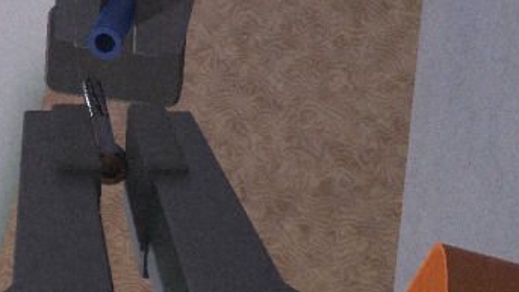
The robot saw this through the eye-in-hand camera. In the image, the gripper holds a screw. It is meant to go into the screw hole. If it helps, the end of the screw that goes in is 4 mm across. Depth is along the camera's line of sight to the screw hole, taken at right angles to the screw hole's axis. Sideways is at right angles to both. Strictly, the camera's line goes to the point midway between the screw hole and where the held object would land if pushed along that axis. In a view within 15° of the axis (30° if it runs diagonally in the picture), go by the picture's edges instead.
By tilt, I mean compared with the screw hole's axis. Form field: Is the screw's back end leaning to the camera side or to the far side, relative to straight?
The back end leans 9° to the camera side.

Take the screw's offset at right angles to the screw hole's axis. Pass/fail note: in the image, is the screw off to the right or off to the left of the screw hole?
Off to the right

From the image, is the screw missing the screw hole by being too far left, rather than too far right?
No

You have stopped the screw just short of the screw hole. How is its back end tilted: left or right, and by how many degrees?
Right, 16°

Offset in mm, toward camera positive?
-2.8 mm
